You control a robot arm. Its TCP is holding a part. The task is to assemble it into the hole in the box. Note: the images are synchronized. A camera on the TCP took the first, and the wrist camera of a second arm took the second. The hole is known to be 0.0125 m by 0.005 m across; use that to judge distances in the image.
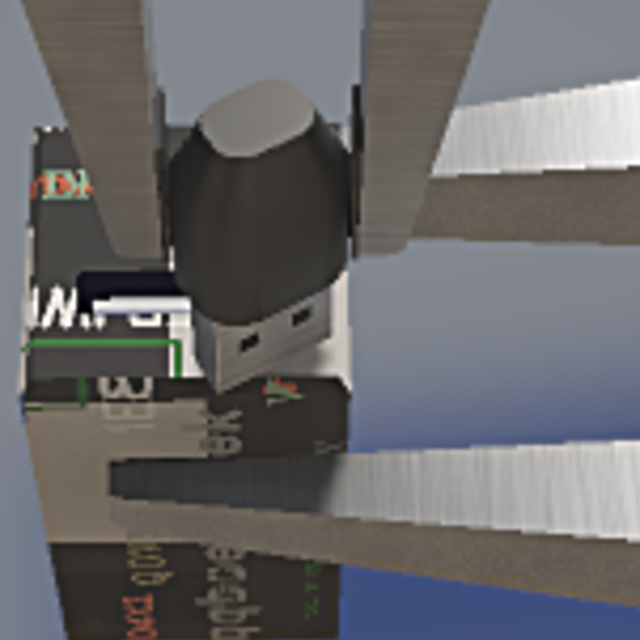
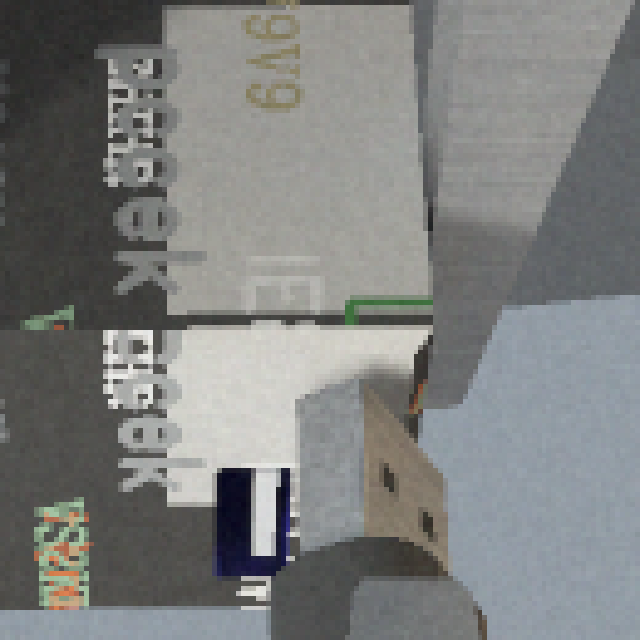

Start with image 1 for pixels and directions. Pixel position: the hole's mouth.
[145, 292]
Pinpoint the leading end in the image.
[263, 349]
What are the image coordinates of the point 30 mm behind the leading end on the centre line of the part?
[257, 124]
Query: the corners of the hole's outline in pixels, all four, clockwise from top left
[77, 270], [213, 269], [213, 313], [75, 315]
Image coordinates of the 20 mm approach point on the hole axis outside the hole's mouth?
[131, 150]
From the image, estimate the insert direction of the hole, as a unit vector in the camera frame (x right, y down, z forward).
[-0.01, 0.50, 0.87]
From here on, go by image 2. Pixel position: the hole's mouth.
[251, 524]
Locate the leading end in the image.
[372, 437]
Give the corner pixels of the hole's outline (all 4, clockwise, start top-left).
[214, 467], [293, 467], [286, 577], [212, 578]
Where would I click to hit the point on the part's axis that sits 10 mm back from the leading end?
[377, 572]
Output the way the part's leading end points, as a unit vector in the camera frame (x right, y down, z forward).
[0.00, -0.87, 0.50]
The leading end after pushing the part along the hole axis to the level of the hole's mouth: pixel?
[371, 423]
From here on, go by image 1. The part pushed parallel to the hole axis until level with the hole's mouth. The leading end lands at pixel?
[263, 355]
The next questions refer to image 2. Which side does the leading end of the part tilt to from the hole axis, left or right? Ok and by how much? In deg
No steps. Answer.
Right, 1°
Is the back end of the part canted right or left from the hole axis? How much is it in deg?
Left, 1°
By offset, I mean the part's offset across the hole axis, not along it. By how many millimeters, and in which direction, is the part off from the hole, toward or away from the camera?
10.2 mm toward the camera
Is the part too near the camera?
Yes
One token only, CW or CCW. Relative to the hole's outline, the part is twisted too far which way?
CCW
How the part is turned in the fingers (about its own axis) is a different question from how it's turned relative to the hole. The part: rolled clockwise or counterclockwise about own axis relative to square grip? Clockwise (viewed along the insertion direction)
Counterclockwise
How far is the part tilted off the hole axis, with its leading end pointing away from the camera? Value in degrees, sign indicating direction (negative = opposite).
-1
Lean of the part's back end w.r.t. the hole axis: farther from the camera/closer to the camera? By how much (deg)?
Farther, 1°
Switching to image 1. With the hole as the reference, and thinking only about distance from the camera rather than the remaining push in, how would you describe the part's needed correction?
Further from the camera
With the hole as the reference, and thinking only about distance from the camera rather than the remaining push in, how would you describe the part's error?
Closer to the camera than the target
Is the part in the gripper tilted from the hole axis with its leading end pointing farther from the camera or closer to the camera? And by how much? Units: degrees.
Closer, 1°
